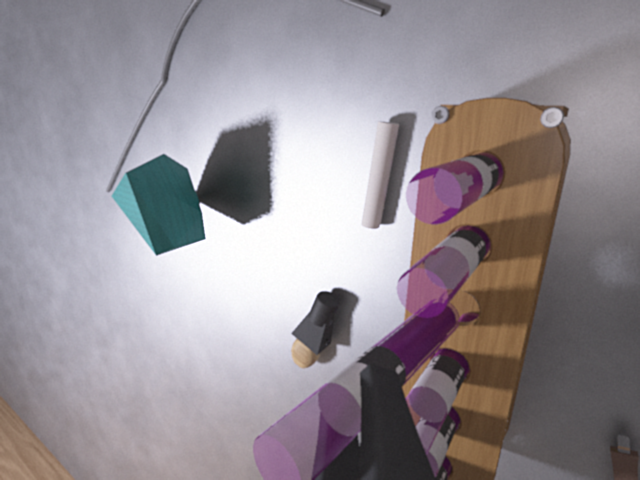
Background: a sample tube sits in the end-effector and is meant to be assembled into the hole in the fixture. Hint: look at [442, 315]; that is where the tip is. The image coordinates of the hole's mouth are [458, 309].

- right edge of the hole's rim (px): [478, 314]
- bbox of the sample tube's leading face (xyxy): [426, 299, 458, 331]
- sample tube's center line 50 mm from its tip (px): [370, 380]
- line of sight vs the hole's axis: 28°
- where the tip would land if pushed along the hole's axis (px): [447, 308]
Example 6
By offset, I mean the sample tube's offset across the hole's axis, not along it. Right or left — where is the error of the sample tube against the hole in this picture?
Left
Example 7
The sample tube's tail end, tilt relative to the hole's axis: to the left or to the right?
left
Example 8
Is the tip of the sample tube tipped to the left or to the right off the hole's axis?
right
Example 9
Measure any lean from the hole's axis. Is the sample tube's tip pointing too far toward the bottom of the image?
Yes
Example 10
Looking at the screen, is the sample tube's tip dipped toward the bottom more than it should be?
Yes
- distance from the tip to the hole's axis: 4.1 mm
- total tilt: 5°
